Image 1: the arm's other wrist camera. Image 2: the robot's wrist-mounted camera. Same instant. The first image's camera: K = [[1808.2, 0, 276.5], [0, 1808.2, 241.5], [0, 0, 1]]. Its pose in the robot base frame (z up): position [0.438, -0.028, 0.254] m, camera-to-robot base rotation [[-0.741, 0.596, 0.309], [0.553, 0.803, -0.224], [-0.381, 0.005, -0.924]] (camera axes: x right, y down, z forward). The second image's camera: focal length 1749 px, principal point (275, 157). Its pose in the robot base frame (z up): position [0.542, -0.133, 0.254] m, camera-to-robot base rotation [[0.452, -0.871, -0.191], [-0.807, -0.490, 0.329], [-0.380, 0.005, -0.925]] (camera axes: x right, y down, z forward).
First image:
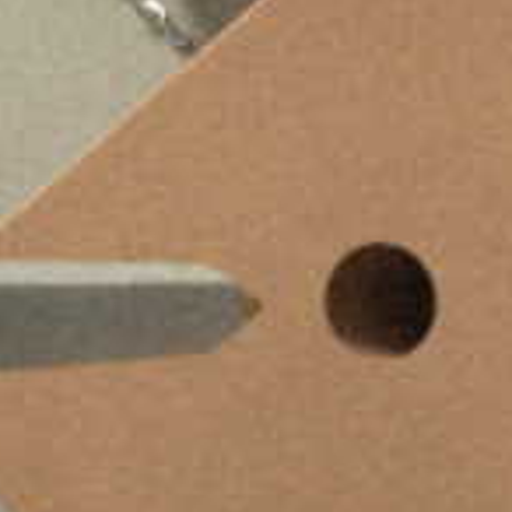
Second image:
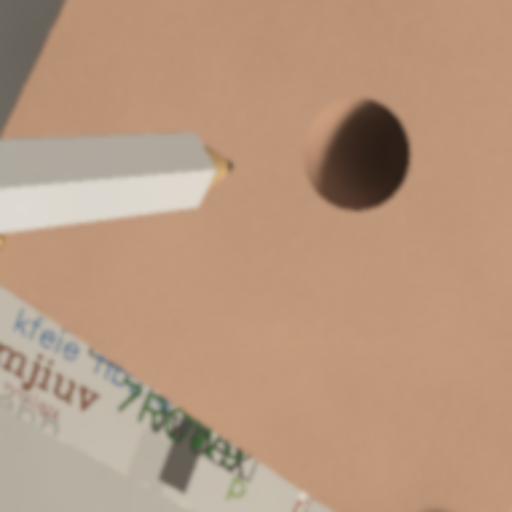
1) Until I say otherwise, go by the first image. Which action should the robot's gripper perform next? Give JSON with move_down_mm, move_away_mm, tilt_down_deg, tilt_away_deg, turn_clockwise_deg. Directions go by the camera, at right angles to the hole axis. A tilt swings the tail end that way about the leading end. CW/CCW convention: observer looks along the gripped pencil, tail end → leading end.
{"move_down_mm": 0.9, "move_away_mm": 0.7, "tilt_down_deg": 1, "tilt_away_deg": 1, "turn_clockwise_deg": 0}
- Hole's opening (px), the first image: (379, 301)
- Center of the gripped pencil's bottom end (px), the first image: (258, 306)
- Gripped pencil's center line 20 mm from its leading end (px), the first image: (177, 309)
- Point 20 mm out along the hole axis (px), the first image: (323, 307)
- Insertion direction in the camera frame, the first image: [0.38, 0.00, 0.92]
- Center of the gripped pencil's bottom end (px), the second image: (229, 165)
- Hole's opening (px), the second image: (356, 154)
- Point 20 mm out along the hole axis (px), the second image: (300, 154)
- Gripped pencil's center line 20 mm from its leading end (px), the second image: (149, 172)
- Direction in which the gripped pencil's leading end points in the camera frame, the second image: [0.38, -0.03, 0.93]
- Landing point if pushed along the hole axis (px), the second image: (355, 162)
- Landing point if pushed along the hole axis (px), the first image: (384, 294)
